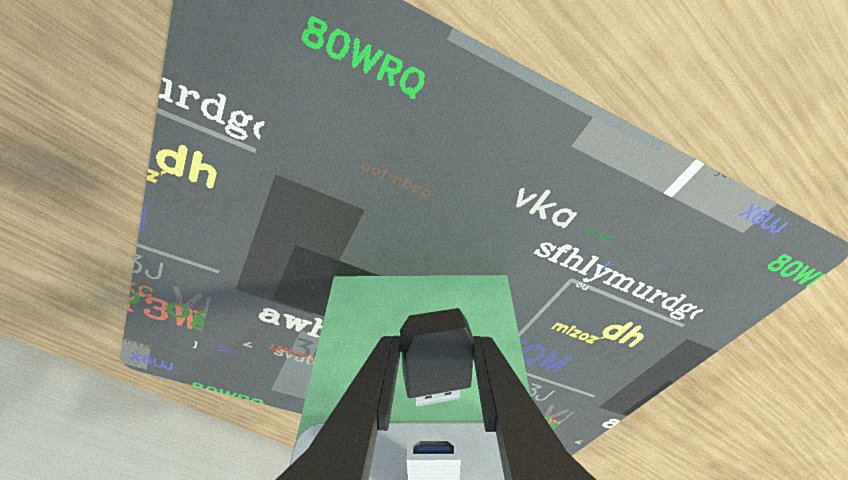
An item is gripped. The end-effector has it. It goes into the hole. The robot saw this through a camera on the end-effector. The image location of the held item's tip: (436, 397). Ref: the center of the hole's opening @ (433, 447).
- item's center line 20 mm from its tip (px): (436, 357)
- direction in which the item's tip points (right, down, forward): [0.02, 0.79, 0.62]
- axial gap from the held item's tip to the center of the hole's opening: 28.3 mm
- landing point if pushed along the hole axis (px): (436, 442)

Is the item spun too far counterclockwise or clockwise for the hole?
Counterclockwise

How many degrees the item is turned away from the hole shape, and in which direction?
11° counterclockwise

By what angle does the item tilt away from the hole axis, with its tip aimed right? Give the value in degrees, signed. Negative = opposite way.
0

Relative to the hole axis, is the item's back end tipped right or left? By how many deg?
0°

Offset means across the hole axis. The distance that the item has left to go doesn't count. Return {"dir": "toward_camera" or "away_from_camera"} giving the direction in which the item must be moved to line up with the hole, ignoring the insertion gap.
{"dir": "toward_camera"}
